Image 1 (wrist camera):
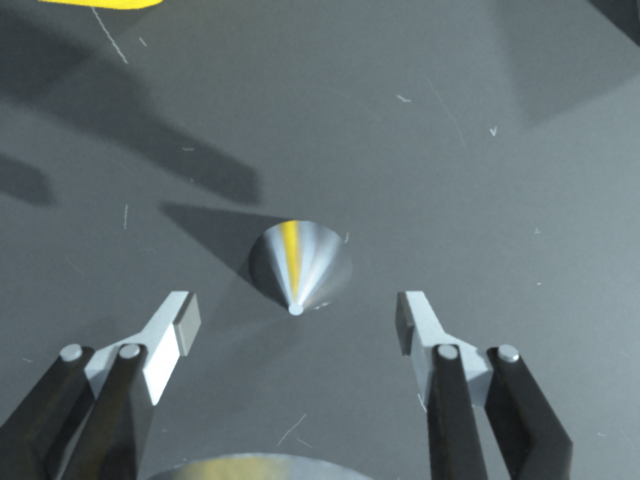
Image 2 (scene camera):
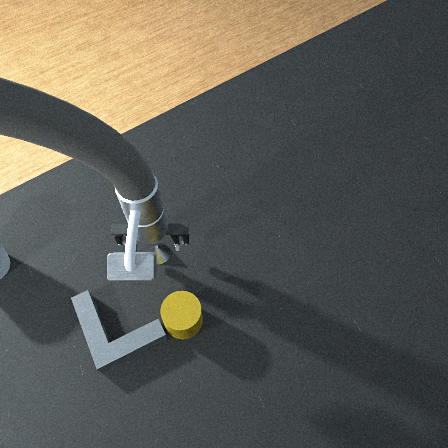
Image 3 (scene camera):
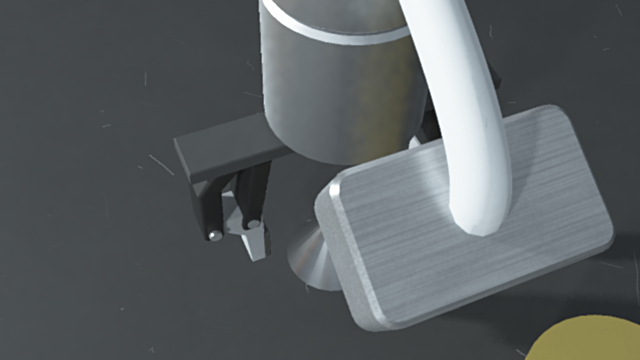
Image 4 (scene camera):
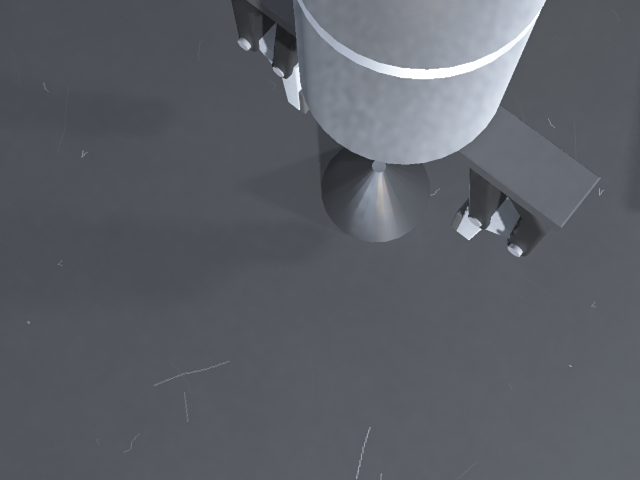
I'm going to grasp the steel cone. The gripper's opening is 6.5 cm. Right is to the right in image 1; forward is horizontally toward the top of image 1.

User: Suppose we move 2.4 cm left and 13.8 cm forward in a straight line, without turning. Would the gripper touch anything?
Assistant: Yes
